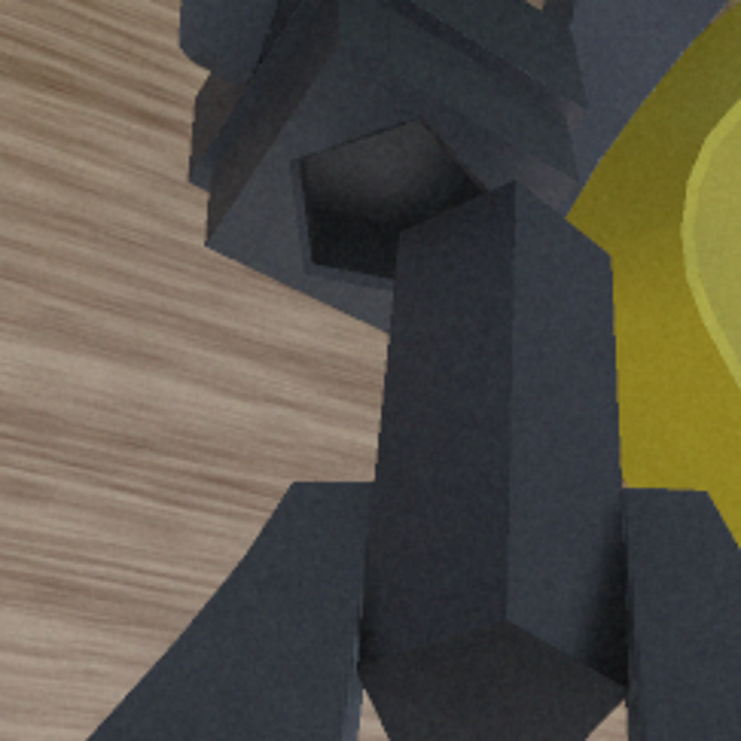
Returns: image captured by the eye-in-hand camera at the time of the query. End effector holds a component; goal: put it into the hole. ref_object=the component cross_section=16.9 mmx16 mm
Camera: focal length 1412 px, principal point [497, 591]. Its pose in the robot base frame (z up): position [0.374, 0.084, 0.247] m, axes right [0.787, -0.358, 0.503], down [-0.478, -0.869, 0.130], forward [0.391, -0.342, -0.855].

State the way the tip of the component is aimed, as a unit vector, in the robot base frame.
[0.63, 0.46, -0.62]
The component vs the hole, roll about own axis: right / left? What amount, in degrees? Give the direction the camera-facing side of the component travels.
left, 11.0°
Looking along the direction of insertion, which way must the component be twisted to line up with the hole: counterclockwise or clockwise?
clockwise
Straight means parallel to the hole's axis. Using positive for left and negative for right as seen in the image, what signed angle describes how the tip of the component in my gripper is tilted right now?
-6.0°
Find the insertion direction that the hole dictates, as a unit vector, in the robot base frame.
[0.55, 0.49, -0.67]
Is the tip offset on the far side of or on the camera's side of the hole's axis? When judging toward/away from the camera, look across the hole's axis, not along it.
camera's side
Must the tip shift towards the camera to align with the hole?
no
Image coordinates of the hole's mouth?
[390, 215]
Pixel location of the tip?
[501, 272]
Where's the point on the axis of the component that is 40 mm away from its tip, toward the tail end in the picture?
[489, 680]
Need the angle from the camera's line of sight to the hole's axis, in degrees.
36.3°
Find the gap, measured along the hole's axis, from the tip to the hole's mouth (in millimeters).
12.0 mm
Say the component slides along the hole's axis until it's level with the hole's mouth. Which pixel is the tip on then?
[490, 183]
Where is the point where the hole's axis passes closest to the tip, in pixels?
[395, 304]
